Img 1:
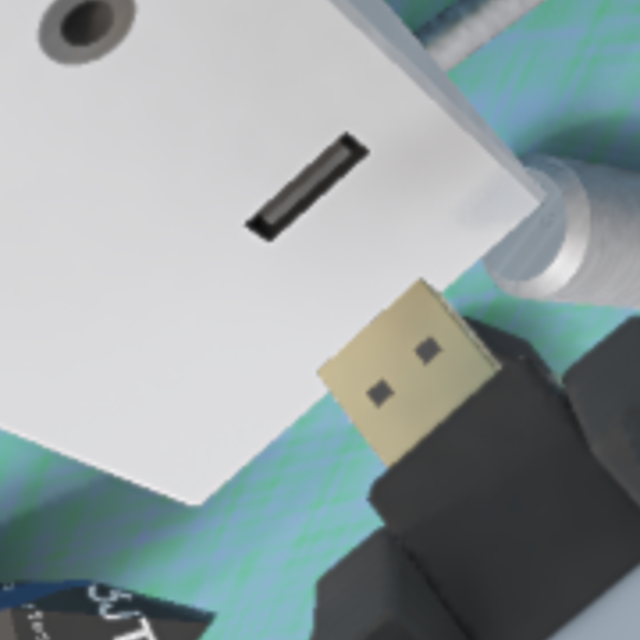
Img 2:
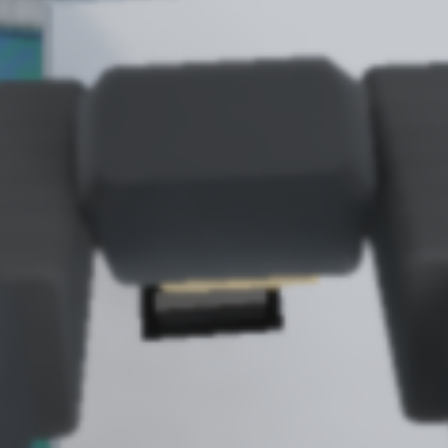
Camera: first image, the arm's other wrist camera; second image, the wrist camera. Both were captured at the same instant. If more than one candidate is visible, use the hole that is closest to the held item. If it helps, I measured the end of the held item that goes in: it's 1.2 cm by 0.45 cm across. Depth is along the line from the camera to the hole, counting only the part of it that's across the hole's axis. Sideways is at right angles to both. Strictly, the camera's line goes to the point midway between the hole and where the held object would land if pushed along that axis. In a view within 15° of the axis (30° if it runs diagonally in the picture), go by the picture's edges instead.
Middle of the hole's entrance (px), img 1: (307, 188)
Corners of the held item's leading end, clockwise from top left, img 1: (313, 371), (419, 275), (440, 291), (336, 384)
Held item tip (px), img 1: (377, 330)
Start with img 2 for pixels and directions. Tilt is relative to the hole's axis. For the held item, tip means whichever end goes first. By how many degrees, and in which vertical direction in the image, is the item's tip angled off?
3° down
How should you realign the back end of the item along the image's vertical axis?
Tilt it down
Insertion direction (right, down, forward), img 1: [-0.49, -0.68, 0.54]
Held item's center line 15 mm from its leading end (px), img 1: (479, 461)
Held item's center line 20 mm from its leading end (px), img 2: (229, 189)
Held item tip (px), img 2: (239, 258)
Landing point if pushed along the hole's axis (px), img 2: (239, 287)
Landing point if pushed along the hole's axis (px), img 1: (293, 213)
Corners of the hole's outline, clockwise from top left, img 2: (137, 282), (279, 271), (285, 331), (140, 342)
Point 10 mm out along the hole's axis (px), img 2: (208, 289)
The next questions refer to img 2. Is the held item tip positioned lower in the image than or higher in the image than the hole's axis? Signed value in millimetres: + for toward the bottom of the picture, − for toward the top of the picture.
-1.6
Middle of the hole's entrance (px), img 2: (210, 306)
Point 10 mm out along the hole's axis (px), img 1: (363, 265)
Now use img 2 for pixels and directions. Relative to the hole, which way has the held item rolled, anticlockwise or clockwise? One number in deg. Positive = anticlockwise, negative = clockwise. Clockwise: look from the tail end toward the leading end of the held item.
-2
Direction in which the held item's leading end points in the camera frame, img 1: [-0.54, -0.68, 0.50]
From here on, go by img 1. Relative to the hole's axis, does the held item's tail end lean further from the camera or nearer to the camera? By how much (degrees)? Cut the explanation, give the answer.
3° further
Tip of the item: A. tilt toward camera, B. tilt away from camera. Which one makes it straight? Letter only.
B
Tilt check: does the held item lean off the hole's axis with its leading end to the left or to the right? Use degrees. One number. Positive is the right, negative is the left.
-2
